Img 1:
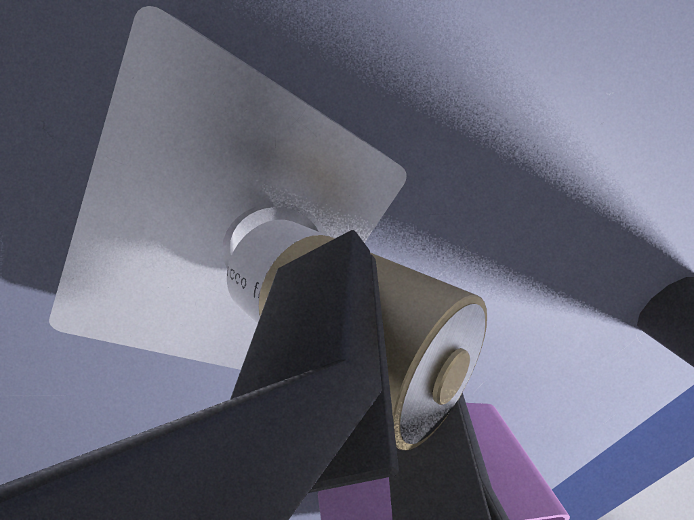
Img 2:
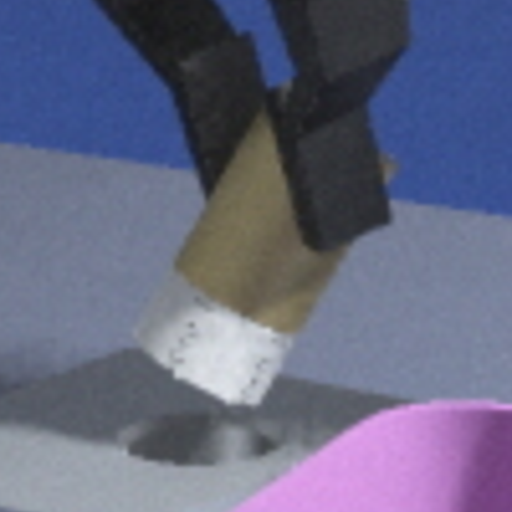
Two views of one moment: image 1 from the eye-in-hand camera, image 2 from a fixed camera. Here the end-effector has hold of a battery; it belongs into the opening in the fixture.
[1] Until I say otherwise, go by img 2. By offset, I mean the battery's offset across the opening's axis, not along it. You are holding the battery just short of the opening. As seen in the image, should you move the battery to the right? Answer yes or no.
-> Yes

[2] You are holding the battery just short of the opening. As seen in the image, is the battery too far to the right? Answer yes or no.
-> No
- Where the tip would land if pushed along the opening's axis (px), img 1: (273, 245)
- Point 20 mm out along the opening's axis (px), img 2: (198, 331)
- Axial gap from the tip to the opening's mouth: 12.4 mm

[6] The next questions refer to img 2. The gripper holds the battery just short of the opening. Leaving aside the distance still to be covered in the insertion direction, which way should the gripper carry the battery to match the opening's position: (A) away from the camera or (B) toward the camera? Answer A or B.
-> B

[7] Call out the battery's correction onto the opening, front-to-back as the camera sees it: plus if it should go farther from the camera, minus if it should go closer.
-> -2.5 mm
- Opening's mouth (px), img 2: (201, 438)

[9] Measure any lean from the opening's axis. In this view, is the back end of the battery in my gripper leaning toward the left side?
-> No

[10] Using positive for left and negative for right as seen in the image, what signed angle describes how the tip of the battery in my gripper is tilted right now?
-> 30.6°
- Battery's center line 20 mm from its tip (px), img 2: (250, 274)
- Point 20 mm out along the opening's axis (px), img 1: (281, 292)
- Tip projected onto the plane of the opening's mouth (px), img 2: (196, 434)
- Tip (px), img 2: (195, 368)
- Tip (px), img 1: (275, 268)
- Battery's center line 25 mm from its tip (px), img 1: (339, 307)
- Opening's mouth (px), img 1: (277, 252)
